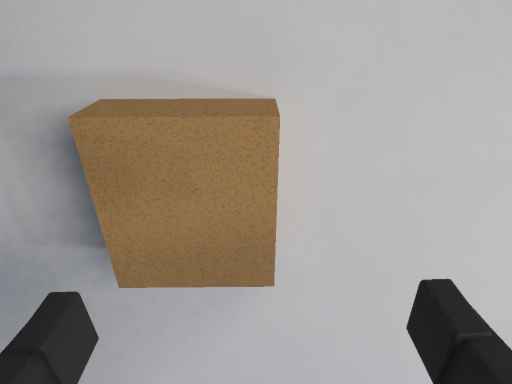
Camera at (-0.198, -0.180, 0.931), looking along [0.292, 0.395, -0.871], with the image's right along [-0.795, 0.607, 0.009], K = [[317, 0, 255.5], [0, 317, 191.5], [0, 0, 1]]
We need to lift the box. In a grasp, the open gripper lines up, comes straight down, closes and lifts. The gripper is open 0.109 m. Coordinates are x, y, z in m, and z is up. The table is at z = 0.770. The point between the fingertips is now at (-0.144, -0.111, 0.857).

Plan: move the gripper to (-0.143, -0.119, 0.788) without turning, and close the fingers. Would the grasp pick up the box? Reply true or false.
false
